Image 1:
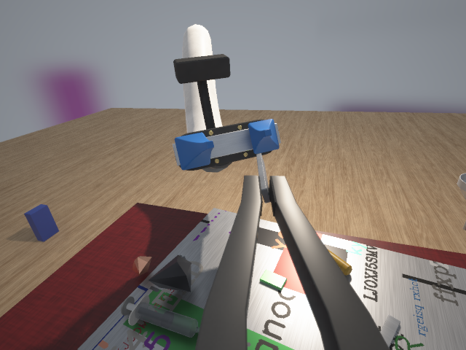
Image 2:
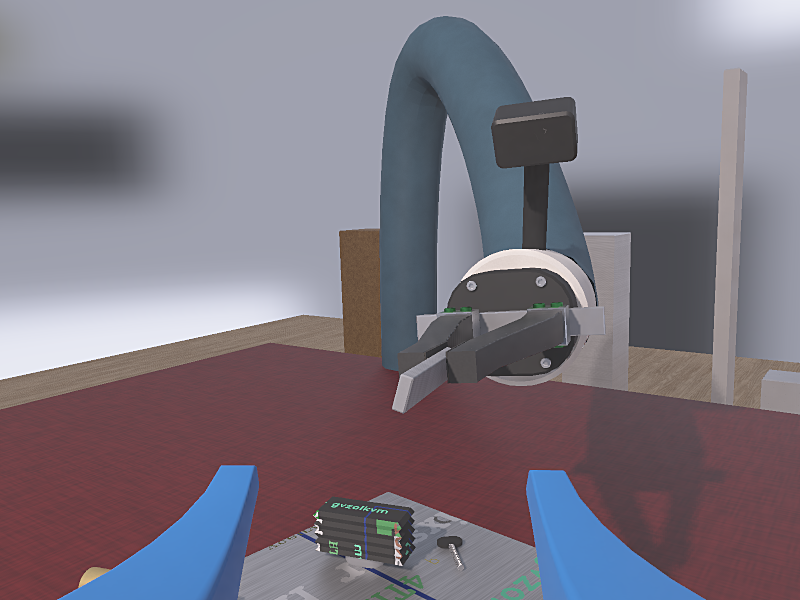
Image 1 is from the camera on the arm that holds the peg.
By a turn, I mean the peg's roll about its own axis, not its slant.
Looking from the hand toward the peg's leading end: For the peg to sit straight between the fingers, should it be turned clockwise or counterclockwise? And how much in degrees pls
Clockwise, 19 deg
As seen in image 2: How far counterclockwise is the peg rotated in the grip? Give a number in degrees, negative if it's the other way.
-19
